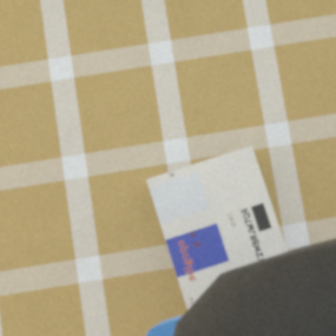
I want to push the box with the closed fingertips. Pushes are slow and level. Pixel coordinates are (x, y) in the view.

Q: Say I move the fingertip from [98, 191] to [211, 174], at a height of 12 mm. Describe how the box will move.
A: It slides, and turns clockwise by about 40° (seen from above).

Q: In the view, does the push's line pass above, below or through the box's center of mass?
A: Above it

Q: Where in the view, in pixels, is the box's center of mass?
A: [222, 234]
